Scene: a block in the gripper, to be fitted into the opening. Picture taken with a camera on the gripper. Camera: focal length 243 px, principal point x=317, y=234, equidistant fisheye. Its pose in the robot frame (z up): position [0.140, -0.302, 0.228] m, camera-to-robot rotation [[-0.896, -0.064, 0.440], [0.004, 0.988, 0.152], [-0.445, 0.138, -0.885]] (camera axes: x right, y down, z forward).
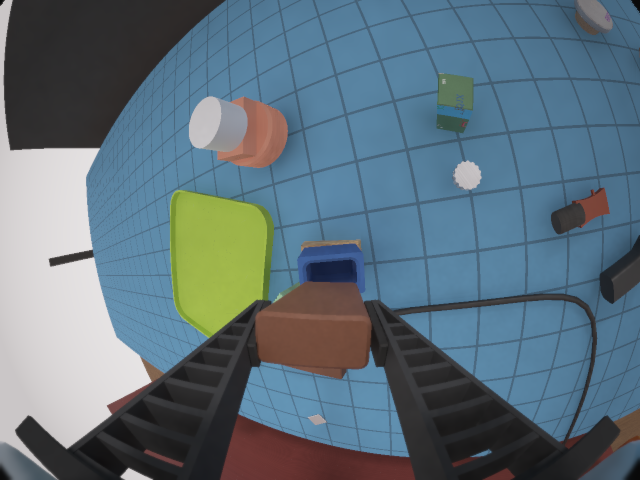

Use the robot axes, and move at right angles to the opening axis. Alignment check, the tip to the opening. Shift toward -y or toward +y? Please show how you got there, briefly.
Move to the right ≈ 1.4 mm, along [-0.91, -0.04, -0.41]
Move away from the viewer ≈ -3.1 mm, along [-0.05, 1.00, 0.02]
y: 1.4 × -0.04 + -3.1 × 1.0 = -3.2 mm
=> -y

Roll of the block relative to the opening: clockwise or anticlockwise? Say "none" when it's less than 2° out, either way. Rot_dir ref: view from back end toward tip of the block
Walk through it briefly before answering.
Across its tip, its midline runs from x=304, y=294 to x=355, y=296
Matched to the opening, that would run from x=304, y=296 to x=355, y=293
So it's rolled about 6° clockwise
=> Clockwise

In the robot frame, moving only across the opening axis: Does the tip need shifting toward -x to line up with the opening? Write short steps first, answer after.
Move to the right ≈ 1.4 mm, along [-0.91, -0.04, -0.41]
Move away from the viewer ≈ -3.1 mm, along [-0.05, 1.00, 0.02]
x: 1.4 × -0.91 + -3.1 × -0.05 = -1.1 mm
=> Yes

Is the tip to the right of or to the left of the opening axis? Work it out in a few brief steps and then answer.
Tip at x=329, y=295, opening at x=331, y=275
Gap along the axis ≈ 26.8 mm
Pushed straight in, it lands at x=329, y=280
Its miss has a component of 2.3 px to the left
Scale that way ≈ 1.6 px/mm
Offset = 2.3 / 1.6 = 1.4 mm
=> Left

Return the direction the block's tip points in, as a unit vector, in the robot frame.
[0.33, 0.23, -0.92]

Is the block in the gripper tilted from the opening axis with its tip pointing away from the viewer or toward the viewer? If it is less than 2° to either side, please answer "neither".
Away

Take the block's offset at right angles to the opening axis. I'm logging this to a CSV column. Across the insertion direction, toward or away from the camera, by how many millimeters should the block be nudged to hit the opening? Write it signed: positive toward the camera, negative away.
3.1

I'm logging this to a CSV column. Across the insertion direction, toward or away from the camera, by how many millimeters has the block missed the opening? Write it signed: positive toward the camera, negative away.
-3.1

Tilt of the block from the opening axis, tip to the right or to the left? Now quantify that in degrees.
Right, 4°

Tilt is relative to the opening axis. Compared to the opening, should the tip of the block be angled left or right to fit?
Left.
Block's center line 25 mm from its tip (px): x=325, y=305
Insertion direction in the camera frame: [0.04, -0.11, 0.99]
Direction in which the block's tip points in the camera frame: [0.11, 0.08, 0.99]
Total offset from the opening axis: 3.4 mm
